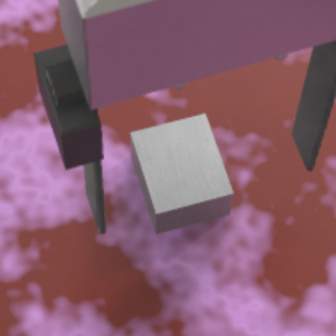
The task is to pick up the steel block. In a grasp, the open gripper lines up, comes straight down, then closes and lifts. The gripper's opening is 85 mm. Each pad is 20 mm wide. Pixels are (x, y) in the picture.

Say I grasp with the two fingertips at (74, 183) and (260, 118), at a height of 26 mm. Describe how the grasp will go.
The fingers miss it, and close on air.
